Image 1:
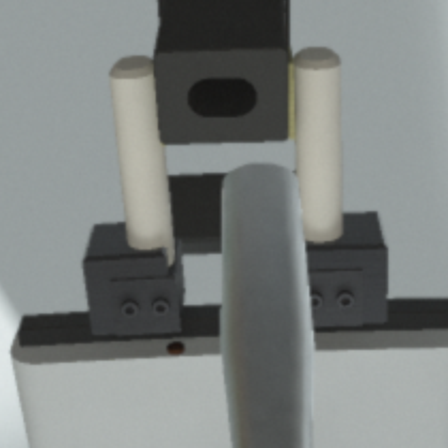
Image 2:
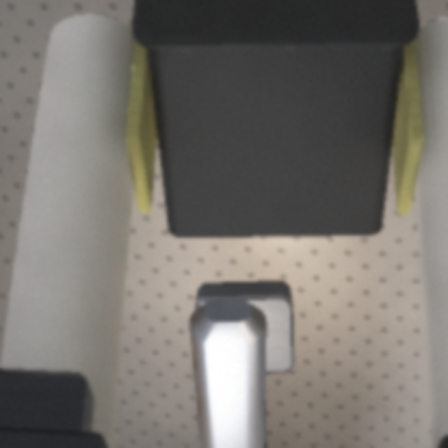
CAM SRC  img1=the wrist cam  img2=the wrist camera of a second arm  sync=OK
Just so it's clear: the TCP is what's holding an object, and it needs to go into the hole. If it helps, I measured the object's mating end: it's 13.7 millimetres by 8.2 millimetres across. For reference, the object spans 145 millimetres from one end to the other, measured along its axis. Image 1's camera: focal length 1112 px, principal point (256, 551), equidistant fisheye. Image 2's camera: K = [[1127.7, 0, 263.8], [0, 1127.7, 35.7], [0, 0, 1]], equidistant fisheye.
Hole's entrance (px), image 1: (222, 97)
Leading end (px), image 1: (260, 174)
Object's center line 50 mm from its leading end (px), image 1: (267, 342)
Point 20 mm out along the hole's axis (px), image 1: (220, 139)
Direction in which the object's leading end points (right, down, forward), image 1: [-0.02, -0.76, 0.65]
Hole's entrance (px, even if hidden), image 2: (274, 171)
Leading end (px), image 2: (227, 310)
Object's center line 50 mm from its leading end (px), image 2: (232, 436)
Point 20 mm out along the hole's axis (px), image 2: (273, 254)
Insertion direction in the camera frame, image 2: [-0.01, -0.73, -0.69]
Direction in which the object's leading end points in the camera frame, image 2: [0.01, -0.73, -0.69]
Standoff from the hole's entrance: 44 mm
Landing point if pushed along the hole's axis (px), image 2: (218, 144)
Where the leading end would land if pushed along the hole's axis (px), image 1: (258, 76)
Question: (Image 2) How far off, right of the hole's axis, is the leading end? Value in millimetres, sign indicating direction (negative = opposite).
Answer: -8
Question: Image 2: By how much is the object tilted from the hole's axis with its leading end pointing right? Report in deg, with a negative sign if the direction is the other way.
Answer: 1
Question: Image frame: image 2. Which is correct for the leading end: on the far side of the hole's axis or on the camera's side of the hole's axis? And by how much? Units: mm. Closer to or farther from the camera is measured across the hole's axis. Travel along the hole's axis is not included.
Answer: Far side, 5 mm
